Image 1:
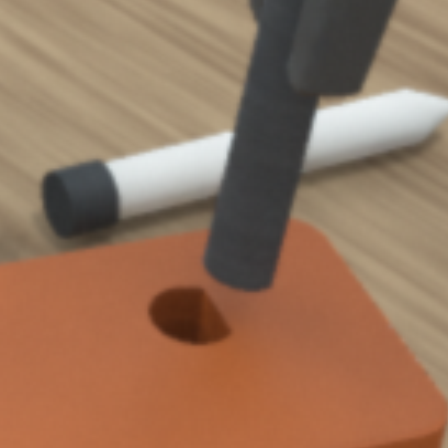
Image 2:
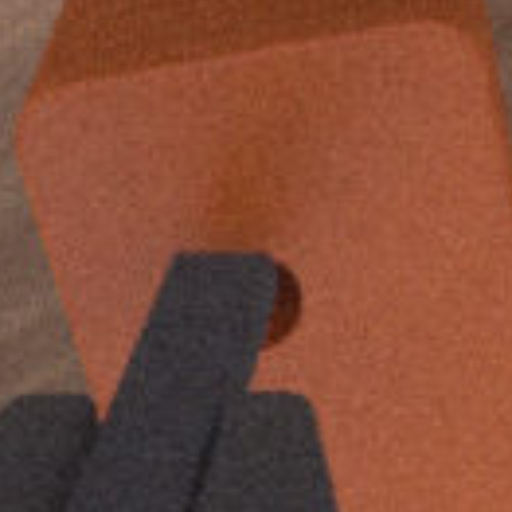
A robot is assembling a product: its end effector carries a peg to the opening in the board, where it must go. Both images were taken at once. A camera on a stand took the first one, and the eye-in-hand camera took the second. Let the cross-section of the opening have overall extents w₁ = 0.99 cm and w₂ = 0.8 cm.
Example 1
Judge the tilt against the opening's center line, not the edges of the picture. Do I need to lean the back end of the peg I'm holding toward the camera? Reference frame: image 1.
Yes.
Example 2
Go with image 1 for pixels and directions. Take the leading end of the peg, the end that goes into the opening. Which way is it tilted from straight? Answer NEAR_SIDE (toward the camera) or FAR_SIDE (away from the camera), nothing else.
NEAR_SIDE
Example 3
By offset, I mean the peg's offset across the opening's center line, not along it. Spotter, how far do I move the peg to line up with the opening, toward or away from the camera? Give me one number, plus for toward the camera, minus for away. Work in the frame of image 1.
+3 mm
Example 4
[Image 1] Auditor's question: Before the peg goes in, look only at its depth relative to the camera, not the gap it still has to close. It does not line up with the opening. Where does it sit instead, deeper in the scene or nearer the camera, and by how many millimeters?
Deeper in the scene, 3 mm
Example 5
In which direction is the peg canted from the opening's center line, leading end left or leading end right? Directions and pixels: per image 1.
left
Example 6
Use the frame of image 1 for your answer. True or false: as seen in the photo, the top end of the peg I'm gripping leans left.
False
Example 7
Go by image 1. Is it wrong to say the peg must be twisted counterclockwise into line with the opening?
No
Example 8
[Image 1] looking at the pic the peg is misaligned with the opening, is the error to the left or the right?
to the right
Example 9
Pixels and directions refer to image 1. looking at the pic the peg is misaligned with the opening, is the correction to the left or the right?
to the left
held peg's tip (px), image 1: x=240, y=269
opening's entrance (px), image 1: x=193, y=315
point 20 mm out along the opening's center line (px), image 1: x=213, y=168
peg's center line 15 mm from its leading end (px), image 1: x=269, y=153
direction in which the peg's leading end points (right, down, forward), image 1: [-0.15, 0.88, 0.45]
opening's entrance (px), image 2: x=242, y=302
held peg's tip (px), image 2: x=223, y=280
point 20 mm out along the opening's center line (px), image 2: x=225, y=437
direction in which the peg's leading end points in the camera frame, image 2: [-0.01, -0.36, 0.93]
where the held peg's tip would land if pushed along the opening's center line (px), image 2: x=227, y=248
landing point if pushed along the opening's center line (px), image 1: x=235, y=307
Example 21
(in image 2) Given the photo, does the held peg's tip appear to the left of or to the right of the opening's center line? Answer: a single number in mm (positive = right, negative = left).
-2
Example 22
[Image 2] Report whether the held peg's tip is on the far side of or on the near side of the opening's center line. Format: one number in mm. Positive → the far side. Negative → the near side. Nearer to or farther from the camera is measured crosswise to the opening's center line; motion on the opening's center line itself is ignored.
-5
